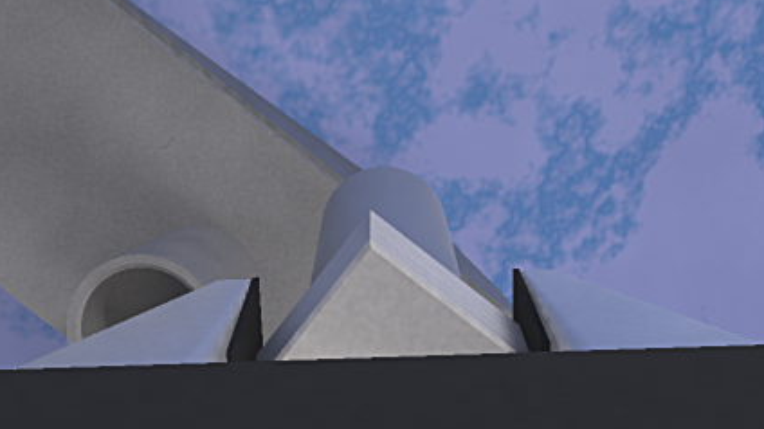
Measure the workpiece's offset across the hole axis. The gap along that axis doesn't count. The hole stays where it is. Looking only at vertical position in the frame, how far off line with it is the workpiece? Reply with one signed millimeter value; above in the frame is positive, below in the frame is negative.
+18.2 mm
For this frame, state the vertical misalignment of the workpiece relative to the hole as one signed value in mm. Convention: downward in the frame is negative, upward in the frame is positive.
+18.2 mm
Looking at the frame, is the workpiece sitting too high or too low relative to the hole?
Too high
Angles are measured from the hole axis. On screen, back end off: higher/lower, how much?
Lower, 6°
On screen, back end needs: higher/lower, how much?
Higher, 6°
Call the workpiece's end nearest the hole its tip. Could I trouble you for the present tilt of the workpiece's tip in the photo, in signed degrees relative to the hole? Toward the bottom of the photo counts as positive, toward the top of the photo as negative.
-6°
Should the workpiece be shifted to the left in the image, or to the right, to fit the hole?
It should be shifted to the left.
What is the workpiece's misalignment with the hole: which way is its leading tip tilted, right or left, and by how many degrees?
Left, 3 degrees
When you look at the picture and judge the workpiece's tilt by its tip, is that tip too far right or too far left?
The tip is too far left.
